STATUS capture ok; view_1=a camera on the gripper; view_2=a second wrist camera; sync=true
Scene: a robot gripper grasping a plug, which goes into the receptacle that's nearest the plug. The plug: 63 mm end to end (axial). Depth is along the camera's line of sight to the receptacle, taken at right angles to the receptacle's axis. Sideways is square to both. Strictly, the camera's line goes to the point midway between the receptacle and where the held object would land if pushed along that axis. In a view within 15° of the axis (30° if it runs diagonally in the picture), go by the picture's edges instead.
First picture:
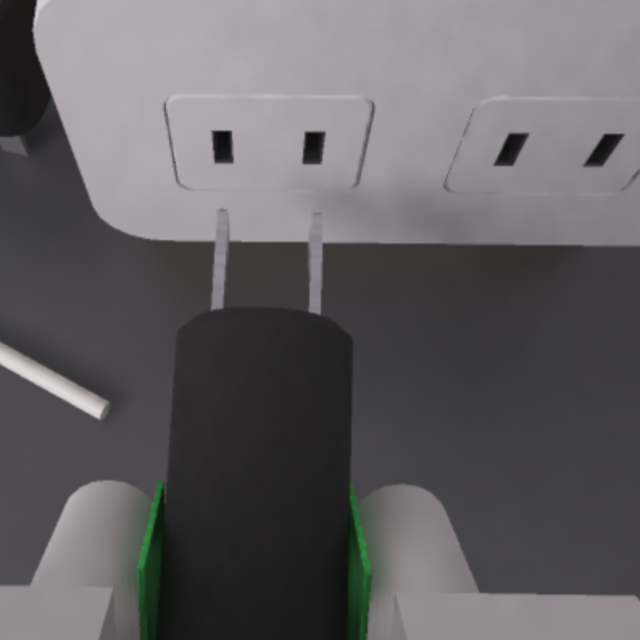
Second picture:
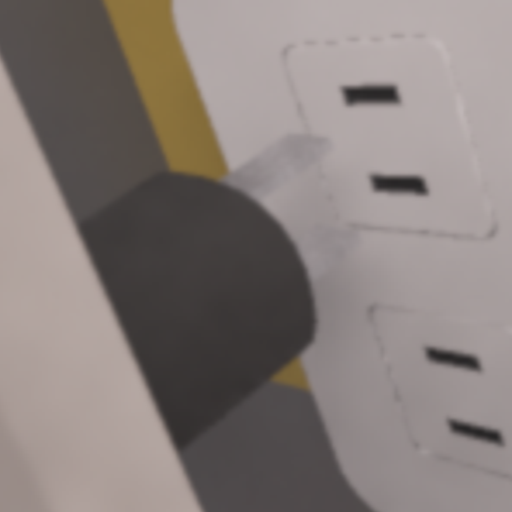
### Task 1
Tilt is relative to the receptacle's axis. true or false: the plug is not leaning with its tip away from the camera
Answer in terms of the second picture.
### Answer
true
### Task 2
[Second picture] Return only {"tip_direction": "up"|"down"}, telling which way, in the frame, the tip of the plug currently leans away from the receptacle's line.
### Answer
{"tip_direction": "down"}
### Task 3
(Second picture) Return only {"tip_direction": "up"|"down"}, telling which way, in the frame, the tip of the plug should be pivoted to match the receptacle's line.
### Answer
{"tip_direction": "up"}
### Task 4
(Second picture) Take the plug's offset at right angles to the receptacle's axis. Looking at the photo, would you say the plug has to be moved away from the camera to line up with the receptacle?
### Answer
No
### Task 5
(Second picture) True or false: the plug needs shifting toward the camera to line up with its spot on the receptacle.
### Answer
True
